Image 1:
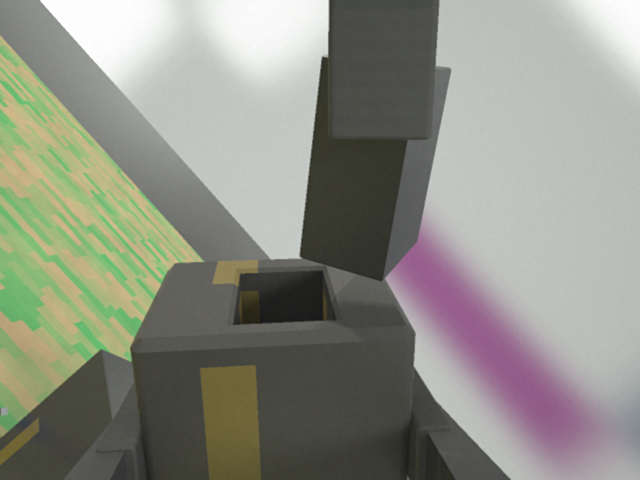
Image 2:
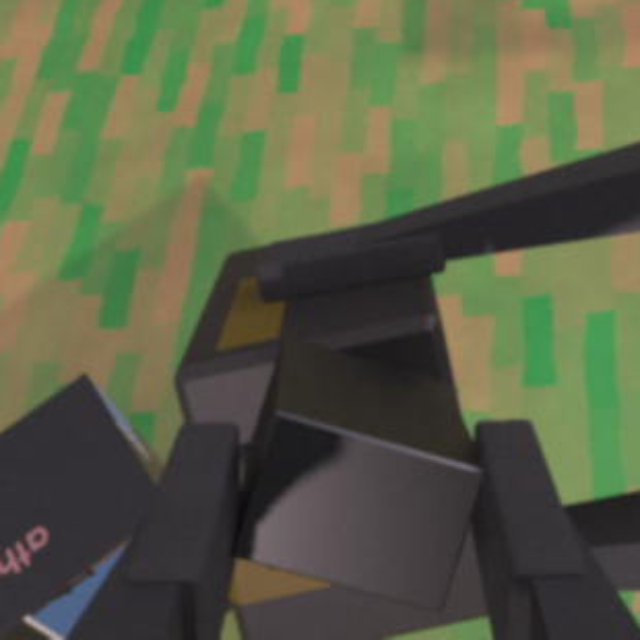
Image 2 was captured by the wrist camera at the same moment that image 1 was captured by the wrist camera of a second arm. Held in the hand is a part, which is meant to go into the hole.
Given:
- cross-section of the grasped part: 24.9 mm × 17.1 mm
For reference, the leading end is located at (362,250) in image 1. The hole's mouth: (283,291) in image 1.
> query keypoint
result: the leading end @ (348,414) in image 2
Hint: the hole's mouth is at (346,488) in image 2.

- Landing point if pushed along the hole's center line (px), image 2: (348,386)
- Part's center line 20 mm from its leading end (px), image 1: (377,155)

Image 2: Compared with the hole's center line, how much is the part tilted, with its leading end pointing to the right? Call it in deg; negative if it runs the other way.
-2

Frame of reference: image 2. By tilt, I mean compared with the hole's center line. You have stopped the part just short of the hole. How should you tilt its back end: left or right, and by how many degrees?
Left, 2°

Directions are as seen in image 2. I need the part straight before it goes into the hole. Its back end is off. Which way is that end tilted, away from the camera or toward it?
Toward the camera.

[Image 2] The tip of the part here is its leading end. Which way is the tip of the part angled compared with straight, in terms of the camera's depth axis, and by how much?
Away from the camera, 7°

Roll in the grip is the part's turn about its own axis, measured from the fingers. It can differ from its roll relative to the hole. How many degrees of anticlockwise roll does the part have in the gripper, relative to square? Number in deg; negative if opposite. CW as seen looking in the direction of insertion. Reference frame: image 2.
-17

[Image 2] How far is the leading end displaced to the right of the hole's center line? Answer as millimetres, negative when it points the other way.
0.1

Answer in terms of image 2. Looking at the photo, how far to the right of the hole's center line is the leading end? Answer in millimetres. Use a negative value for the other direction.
0.1
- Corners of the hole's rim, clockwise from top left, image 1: (239,269), (322,266), (337,318), (232,322)
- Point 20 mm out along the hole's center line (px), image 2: (344,558)
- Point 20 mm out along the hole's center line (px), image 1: (280,202)

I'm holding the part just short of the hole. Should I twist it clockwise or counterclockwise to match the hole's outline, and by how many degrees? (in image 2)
Counterclockwise, 30 degrees.

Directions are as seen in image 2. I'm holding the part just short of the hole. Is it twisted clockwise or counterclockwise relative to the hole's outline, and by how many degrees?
Clockwise, 30 degrees.

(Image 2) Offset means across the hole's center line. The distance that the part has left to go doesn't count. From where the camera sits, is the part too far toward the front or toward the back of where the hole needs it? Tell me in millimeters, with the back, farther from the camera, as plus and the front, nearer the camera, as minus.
-17.1 mm
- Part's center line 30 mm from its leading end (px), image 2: (356,489)
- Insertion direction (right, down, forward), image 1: [0.00, 0.95, 0.31]
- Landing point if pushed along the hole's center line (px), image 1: (361,295)

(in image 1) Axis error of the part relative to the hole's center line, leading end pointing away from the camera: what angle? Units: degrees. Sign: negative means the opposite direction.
3

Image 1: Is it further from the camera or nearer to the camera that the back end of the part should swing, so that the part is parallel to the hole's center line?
Further

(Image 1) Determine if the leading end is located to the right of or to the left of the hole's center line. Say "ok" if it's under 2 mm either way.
Right
